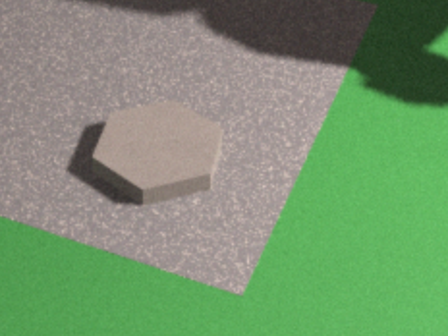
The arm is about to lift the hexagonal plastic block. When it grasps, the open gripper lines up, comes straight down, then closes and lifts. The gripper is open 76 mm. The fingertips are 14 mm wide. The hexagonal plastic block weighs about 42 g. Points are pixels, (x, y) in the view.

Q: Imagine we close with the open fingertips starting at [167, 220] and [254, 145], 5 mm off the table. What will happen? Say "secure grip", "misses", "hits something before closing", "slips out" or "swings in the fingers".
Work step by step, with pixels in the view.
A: Way in: clear.
The fingers overlap it by 7 mm from their tips.
They meet a corner or a slope.
That's too steep for friction to hold.
Answer: slips out
